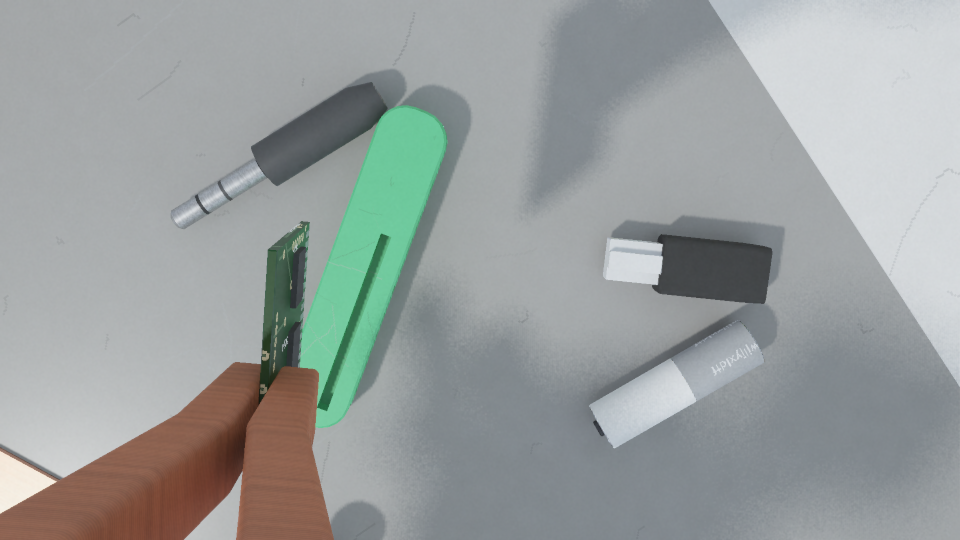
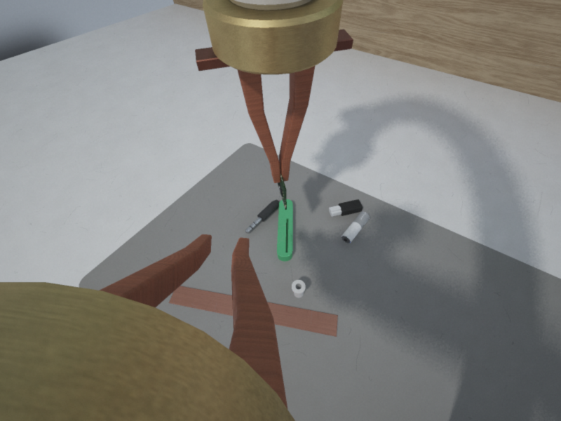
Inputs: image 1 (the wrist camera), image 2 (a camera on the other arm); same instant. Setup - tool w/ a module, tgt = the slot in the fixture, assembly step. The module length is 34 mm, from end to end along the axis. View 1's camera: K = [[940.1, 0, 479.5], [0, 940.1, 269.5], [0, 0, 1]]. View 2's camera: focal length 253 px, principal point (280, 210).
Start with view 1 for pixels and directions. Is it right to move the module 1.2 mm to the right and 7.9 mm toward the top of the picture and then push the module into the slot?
No. That move goes the wrong way. Tilt the module's back end 4° toward the top of the picture, pivoting on its leading end. Twist it 15° clockwise, as seen from its back end. Move the module 1.2 mm to the right and 7.9 mm toward the bottom of the picture. Then guide it straight in.
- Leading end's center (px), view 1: (296, 351)
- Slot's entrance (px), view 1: (353, 323)
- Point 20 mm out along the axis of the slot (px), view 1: (344, 336)
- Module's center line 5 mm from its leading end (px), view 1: (292, 358)
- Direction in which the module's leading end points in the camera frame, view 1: [-0.03, -0.18, 0.98]
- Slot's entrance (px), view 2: (287, 234)
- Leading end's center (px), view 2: (280, 191)
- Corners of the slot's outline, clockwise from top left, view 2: (286, 218), (288, 218), (287, 252), (285, 252)
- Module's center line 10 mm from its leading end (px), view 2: (280, 185)
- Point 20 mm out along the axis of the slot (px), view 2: (286, 226)
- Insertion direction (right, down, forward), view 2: [0.07, 0.61, 0.79]
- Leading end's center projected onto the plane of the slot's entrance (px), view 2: (284, 230)
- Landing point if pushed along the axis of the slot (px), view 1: (349, 295)
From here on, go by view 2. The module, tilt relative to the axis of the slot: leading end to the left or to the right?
Left
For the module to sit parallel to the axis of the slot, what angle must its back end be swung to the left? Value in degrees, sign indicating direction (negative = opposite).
2
